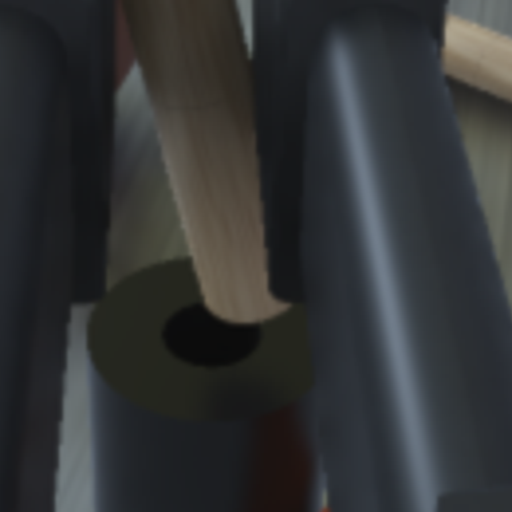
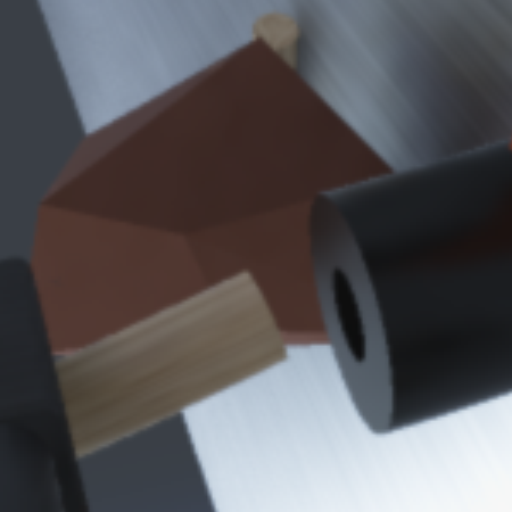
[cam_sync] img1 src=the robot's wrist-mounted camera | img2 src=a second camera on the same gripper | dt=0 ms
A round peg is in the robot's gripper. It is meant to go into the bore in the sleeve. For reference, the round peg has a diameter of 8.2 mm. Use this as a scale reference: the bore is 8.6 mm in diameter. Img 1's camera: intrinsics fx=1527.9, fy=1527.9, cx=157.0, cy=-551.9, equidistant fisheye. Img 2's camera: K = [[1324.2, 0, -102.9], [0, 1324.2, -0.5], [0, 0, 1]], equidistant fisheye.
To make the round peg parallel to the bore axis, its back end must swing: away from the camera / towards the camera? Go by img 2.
towards
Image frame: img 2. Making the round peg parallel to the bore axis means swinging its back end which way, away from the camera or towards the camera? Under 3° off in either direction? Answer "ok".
towards
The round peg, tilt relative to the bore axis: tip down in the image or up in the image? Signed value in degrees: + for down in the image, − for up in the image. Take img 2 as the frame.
-11
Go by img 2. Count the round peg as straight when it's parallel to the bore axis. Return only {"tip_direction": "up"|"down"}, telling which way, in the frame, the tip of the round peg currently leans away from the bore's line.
{"tip_direction": "up"}
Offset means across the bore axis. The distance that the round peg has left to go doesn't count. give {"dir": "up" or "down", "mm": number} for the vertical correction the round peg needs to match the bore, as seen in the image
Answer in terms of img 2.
{"dir": "down", "mm": 1.9}
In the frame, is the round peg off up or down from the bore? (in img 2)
up
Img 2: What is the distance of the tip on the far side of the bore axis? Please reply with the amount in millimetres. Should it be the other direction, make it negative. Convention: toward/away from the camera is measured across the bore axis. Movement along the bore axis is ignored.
-3.4
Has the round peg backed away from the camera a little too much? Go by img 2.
No
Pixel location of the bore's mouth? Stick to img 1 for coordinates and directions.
(211, 333)
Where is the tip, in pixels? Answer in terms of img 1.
(253, 288)
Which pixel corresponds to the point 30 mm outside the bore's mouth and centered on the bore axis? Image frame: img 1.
(216, 58)
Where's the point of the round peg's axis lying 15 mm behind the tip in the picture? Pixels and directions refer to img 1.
(218, 156)
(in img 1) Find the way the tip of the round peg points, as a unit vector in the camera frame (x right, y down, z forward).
[0.21, 0.96, 0.20]
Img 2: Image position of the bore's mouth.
(348, 315)
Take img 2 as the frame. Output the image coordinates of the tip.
(267, 315)
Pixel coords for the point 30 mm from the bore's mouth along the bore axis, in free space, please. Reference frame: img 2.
(9, 404)
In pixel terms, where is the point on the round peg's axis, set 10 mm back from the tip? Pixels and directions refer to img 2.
(157, 367)
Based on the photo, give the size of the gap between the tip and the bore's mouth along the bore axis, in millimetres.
7.5
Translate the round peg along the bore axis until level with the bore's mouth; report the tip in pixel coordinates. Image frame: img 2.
(351, 291)
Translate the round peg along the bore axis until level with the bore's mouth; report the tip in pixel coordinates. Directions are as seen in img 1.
(251, 349)
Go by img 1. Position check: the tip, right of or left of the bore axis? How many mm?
3.4 mm right
